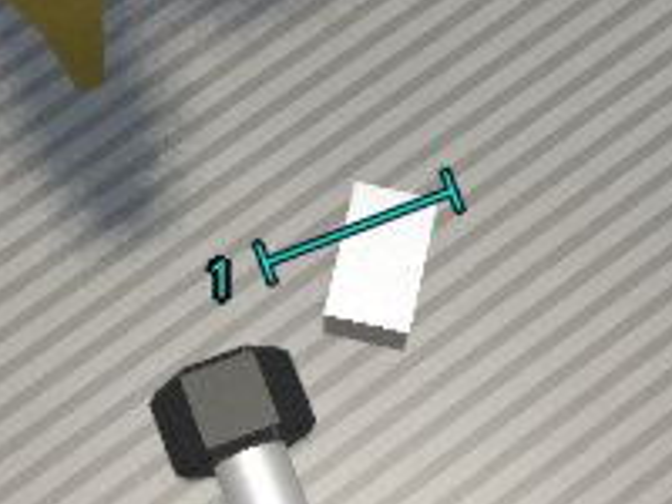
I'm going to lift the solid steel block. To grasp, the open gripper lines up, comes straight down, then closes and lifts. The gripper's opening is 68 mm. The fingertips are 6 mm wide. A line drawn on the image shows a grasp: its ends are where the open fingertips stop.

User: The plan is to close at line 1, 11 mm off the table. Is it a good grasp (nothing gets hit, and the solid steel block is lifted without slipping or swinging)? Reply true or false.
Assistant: false
